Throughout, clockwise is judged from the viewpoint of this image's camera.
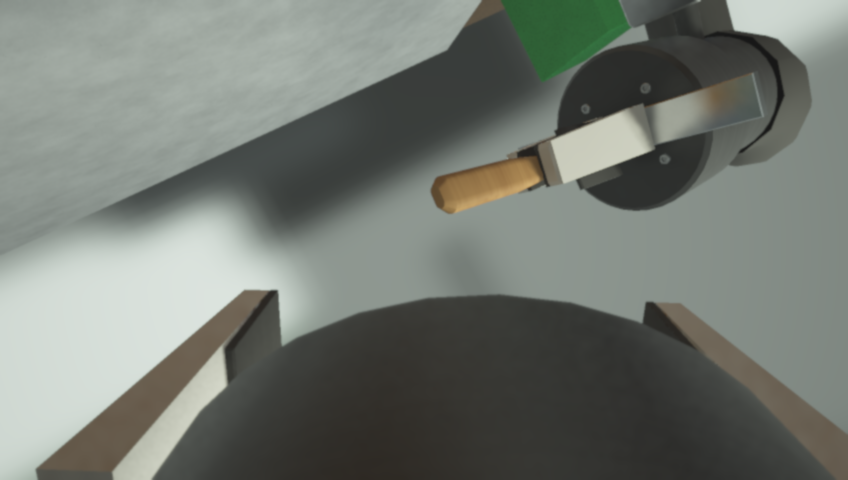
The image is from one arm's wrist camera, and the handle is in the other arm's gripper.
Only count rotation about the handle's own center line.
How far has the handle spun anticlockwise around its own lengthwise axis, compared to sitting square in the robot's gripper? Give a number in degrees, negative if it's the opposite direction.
11
